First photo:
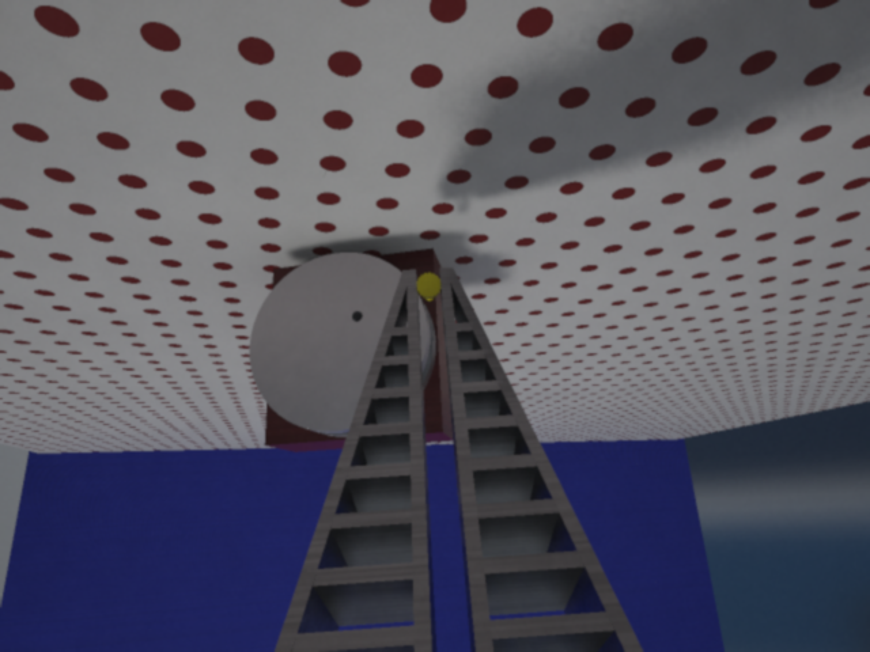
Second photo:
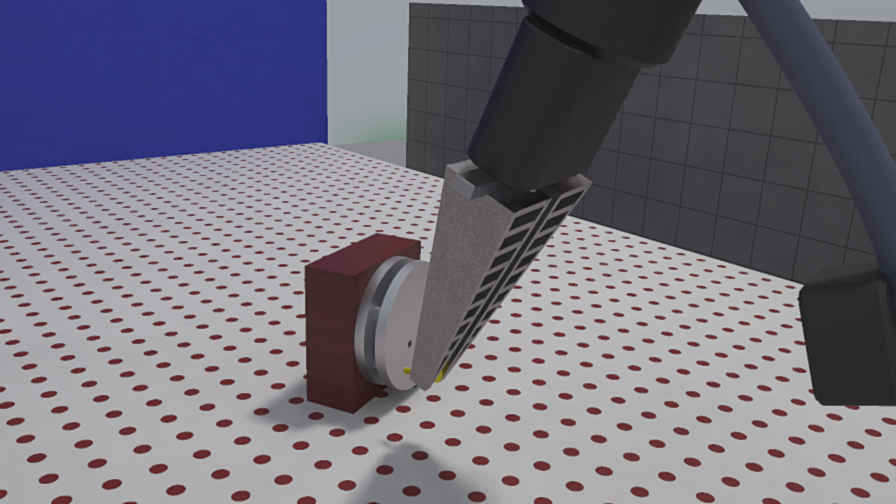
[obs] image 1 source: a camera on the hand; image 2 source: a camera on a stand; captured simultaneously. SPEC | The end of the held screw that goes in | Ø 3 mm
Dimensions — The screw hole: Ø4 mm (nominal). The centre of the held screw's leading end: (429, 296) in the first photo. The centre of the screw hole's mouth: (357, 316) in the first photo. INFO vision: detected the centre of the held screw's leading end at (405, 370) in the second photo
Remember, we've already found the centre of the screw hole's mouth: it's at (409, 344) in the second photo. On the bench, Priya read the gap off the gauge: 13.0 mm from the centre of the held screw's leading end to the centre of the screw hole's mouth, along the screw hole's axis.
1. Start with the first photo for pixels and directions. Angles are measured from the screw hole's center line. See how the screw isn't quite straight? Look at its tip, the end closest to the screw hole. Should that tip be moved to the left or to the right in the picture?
Right
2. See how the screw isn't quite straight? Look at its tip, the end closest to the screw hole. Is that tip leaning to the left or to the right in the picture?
Left
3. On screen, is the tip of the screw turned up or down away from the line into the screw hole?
up
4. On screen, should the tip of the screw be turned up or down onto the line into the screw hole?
down
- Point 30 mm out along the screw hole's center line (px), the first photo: (325, 284)
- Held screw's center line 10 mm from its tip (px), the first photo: (429, 290)
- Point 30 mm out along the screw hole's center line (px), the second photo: (465, 357)
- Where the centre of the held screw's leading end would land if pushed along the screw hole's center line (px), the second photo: (380, 364)
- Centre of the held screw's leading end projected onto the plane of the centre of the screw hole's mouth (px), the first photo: (436, 309)
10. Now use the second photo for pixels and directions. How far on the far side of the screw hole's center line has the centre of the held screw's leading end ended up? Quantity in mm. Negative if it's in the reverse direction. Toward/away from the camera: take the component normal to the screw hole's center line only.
-25.4
